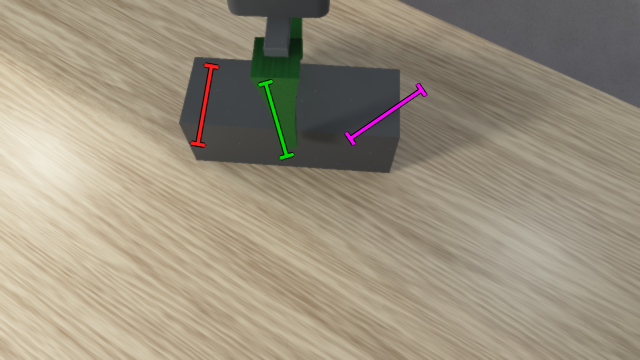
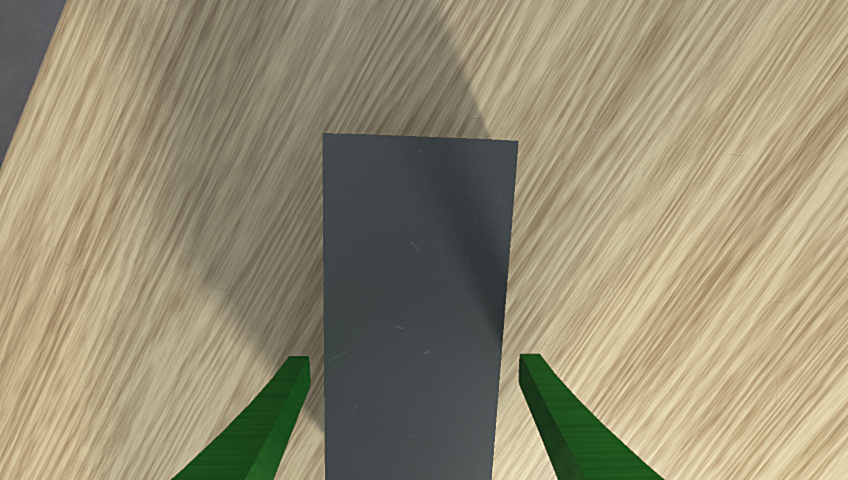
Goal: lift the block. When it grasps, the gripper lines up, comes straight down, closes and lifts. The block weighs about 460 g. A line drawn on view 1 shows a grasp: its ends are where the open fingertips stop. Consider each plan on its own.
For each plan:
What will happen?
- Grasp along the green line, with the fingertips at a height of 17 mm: A finger hits the block on the way in.
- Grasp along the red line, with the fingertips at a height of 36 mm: It swings in the fingers, since they grip too far from its center of mass.
